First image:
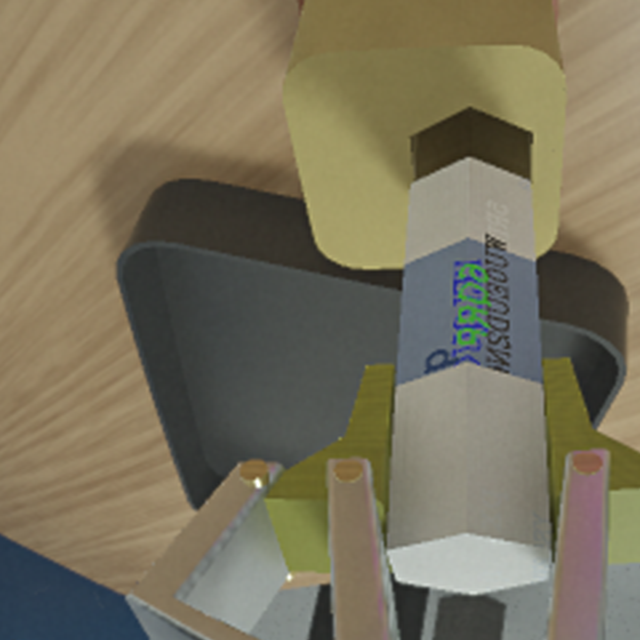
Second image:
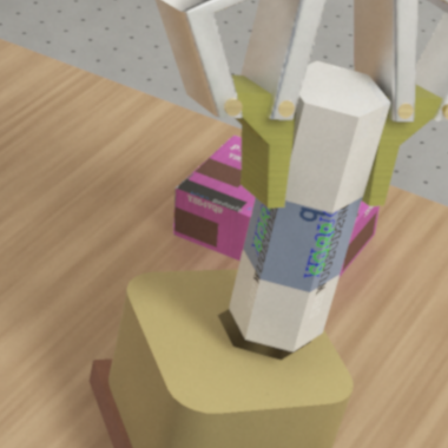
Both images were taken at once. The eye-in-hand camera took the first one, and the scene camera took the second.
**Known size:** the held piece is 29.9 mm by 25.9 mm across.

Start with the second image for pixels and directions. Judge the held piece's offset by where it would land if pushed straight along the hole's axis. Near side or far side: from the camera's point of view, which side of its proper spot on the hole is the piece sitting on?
Near side

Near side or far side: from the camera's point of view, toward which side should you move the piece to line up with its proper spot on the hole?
Far side

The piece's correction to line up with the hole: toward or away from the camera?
Away

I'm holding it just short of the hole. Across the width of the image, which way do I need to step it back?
To the left.

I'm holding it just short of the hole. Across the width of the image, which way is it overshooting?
To the right.

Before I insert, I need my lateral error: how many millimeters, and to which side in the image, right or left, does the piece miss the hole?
3 mm, right
